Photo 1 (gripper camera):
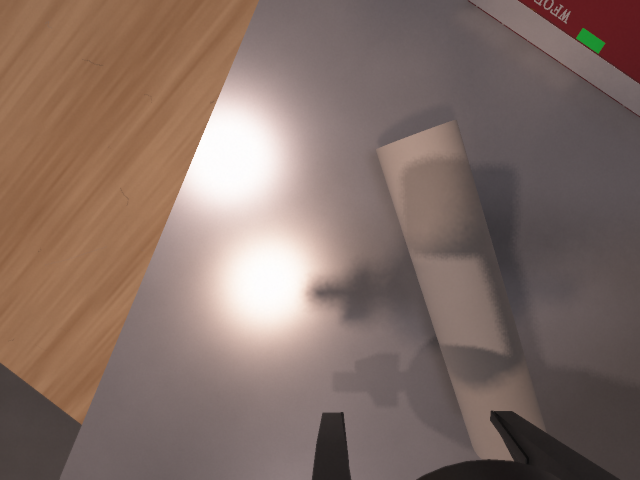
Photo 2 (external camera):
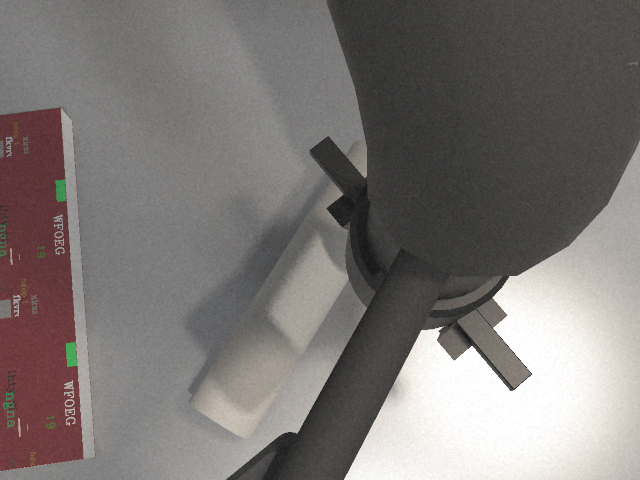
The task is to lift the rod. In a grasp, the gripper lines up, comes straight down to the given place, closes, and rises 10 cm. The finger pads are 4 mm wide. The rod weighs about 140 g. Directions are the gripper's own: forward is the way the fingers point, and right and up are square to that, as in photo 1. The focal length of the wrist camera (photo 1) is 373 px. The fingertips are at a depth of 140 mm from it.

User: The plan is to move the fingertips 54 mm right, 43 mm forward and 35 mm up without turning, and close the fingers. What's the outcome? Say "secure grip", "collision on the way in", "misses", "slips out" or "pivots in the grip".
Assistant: collision on the way in
